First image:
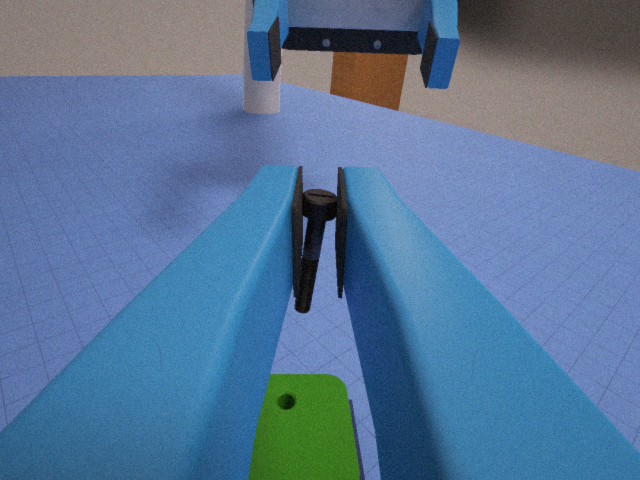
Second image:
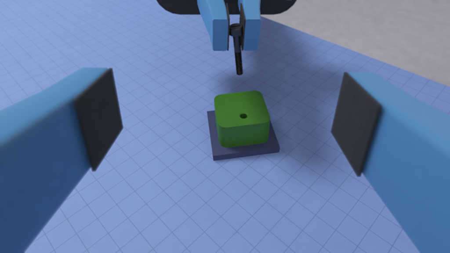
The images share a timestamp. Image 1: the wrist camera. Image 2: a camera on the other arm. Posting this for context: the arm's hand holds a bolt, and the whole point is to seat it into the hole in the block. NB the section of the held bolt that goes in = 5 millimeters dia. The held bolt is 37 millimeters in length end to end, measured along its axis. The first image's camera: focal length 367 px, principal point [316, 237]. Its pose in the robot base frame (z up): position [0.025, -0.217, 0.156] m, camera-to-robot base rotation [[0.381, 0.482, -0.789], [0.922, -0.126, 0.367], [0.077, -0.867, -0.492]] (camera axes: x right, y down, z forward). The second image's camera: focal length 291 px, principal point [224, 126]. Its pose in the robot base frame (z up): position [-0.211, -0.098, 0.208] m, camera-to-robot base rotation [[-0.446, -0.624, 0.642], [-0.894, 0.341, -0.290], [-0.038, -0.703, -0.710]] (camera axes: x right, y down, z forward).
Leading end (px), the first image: [302, 308]
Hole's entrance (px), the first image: [286, 400]
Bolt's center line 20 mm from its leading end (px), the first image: [311, 252]
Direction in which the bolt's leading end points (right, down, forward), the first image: [-0.15, 0.86, 0.49]
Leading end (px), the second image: [239, 73]
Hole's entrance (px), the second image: [243, 115]
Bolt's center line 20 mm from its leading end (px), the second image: [237, 49]
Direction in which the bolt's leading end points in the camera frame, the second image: [0.11, 0.70, 0.71]
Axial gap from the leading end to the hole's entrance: 42.9 mm
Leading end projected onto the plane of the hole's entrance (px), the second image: [239, 115]
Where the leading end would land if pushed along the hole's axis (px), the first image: [295, 400]

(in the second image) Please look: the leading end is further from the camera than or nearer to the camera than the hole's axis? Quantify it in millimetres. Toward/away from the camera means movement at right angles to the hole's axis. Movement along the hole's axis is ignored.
0.5 mm nearer

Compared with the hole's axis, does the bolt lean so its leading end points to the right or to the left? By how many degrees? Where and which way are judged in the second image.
4° right

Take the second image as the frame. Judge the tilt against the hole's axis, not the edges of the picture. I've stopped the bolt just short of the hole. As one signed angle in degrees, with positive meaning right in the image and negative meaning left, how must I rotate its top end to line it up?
4°

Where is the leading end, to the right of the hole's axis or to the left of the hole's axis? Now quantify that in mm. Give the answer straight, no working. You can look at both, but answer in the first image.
3.2 mm right

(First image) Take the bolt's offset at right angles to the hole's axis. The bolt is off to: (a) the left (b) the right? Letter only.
b
